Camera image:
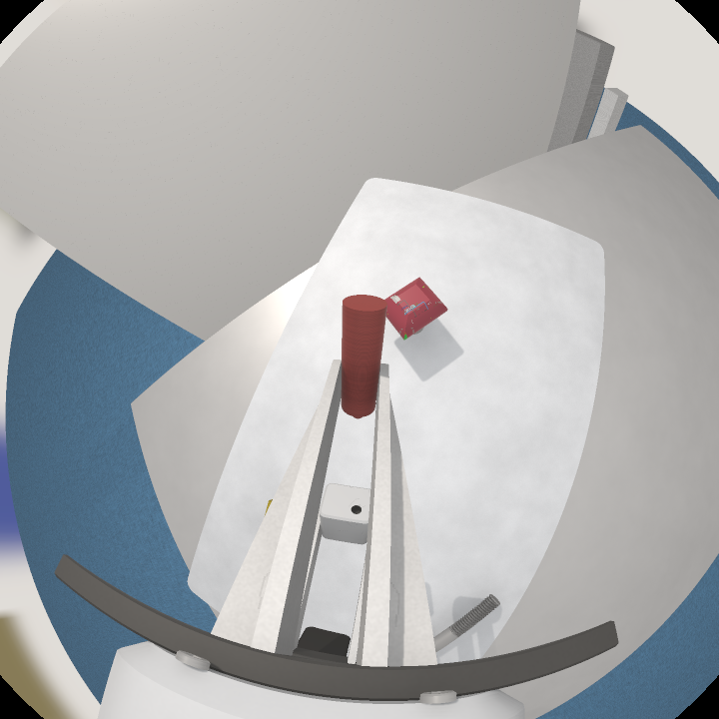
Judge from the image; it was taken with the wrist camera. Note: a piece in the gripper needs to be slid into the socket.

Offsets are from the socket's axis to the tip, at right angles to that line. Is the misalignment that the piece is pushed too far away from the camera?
Yes
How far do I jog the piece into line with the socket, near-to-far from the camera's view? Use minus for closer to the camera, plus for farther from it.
-6 mm
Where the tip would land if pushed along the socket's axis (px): (352, 500)
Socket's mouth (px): (356, 509)
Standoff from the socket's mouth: 65 mm
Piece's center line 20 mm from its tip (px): (360, 373)
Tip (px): (357, 414)
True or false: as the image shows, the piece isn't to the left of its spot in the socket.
False
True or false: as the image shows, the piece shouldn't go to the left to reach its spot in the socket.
True
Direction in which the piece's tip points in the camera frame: [-0.05, 0.84, 0.53]
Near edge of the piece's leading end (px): (357, 418)
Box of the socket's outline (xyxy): [351, 505, 361, 513]
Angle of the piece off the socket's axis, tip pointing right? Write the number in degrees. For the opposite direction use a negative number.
0
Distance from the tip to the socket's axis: 6 mm
